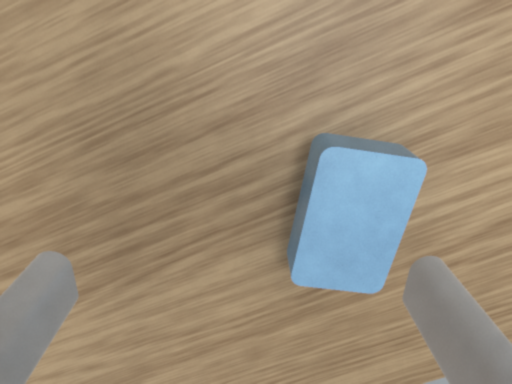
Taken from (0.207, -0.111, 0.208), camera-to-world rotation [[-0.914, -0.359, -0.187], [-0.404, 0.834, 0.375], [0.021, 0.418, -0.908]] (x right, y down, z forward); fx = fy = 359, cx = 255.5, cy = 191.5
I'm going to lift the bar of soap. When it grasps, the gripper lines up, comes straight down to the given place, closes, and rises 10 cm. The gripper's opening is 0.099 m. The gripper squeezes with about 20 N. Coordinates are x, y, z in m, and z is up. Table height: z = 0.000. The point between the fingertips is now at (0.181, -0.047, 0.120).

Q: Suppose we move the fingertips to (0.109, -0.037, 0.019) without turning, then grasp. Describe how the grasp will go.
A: It's held firmly, and lifts cleanly.

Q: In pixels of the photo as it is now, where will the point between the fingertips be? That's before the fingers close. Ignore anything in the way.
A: (348, 221)
